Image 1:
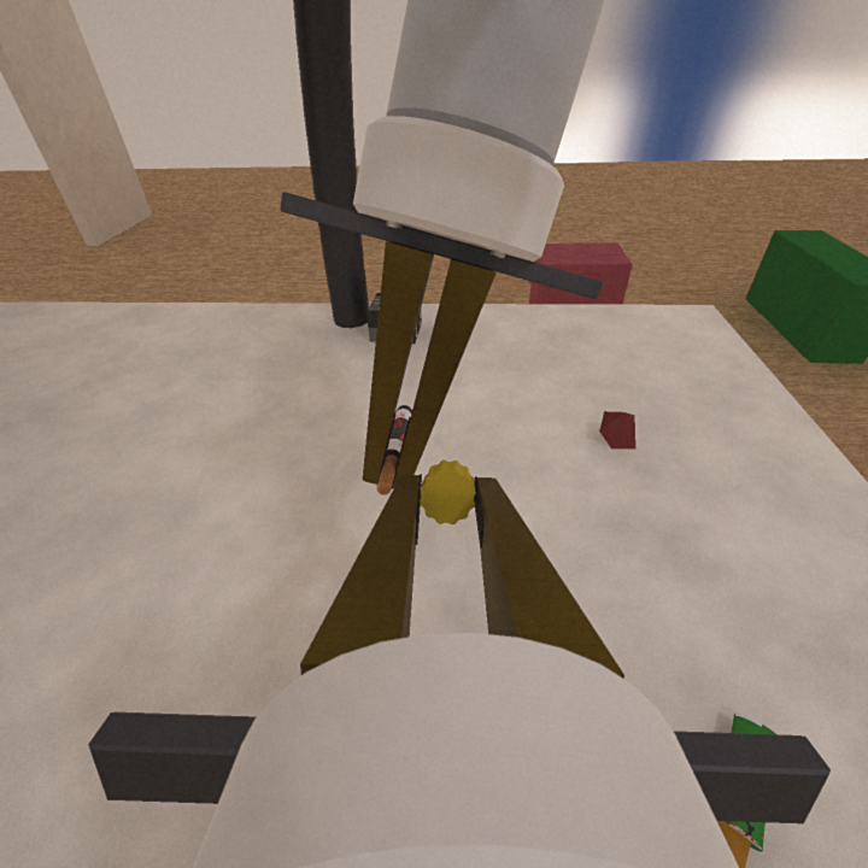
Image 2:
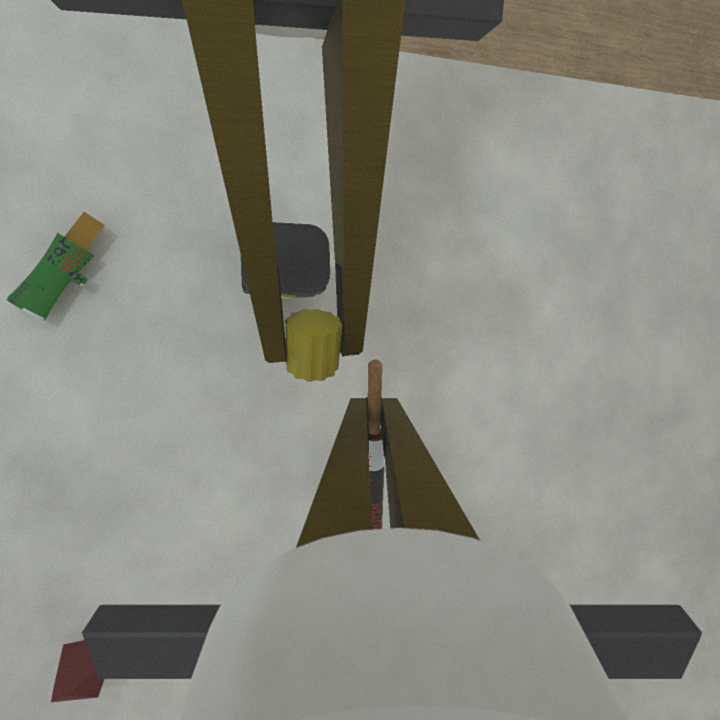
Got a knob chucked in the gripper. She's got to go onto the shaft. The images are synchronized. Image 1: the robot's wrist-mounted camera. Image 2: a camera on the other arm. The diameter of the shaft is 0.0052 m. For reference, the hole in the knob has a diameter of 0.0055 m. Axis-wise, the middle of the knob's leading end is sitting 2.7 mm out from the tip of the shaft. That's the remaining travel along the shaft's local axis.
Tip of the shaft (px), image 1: (383, 489)
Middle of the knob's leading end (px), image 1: (449, 484)
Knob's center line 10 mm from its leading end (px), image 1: (448, 491)
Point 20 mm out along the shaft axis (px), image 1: (376, 514)
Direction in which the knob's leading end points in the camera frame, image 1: [0.07, -0.13, 0.99]
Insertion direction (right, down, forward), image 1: [0.00, -0.28, 0.96]
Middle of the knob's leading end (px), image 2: (312, 365)
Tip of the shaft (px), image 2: (375, 361)
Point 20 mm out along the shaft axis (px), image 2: (376, 308)
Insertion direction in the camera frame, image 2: [0.00, 0.90, 0.44]
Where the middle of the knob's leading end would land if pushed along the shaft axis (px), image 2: (312, 372)
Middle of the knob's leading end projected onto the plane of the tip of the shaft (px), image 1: (448, 481)

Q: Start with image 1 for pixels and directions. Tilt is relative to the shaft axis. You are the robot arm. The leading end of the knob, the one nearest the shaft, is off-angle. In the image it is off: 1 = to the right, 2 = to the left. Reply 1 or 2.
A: 1

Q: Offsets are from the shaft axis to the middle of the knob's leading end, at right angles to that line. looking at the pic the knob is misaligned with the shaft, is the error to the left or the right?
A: to the right

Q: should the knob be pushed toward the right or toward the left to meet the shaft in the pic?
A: toward the left

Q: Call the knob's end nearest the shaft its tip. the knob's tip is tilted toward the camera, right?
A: no

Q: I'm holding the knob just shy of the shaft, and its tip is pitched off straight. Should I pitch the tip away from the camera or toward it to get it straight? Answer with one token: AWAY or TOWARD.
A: TOWARD

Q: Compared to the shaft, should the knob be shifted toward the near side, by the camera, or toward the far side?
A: Toward the far side, 5 mm.

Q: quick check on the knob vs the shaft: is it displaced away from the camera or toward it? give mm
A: toward the camera, 5 mm
